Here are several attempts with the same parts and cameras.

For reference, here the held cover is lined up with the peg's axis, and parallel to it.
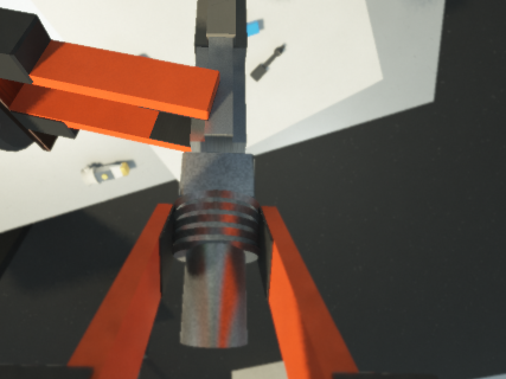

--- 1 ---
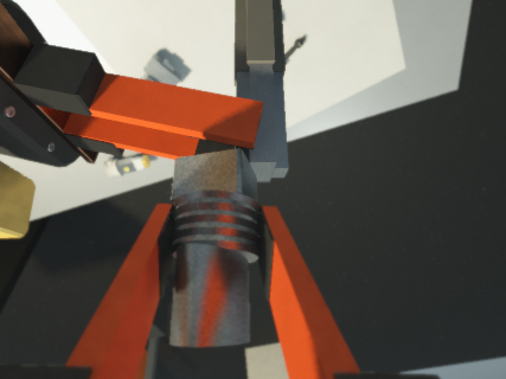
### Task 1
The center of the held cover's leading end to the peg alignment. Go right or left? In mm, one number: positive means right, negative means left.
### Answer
19
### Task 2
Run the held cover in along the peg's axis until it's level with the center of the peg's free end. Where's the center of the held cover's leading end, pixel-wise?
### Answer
(218, 158)
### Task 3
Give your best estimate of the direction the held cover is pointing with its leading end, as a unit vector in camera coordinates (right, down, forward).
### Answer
[0.02, -0.91, 0.41]
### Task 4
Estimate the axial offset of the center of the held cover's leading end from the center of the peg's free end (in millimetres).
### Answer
4 mm

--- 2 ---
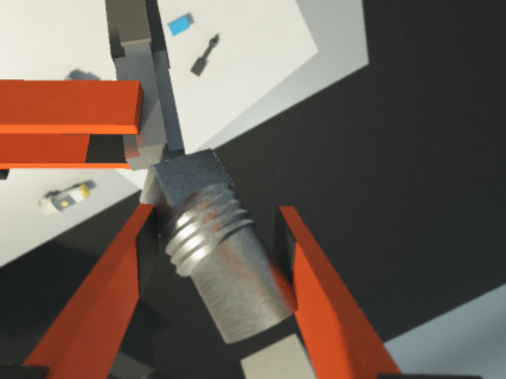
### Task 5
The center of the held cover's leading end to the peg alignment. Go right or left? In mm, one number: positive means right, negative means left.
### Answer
-6
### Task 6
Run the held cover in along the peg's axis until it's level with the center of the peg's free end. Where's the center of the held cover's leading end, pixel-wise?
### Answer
(171, 159)
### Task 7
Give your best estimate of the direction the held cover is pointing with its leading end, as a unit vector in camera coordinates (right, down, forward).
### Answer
[-0.50, -0.80, 0.32]
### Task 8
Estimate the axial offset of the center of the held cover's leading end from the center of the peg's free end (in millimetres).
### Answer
7 mm

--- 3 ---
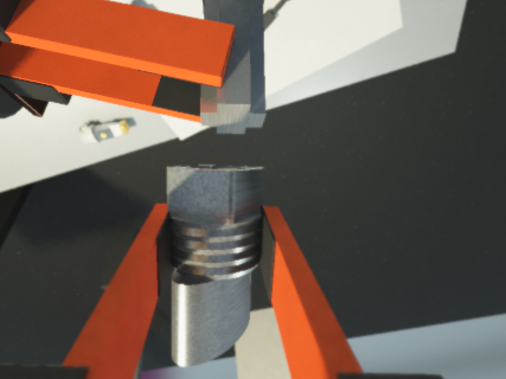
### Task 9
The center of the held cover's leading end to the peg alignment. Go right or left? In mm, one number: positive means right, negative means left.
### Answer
5
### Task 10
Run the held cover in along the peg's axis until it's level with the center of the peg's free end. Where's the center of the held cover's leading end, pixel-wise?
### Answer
(218, 126)
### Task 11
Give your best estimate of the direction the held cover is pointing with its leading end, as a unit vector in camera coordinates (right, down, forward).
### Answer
[0.01, -1.00, -0.09]
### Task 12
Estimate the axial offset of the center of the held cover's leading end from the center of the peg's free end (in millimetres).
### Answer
17 mm
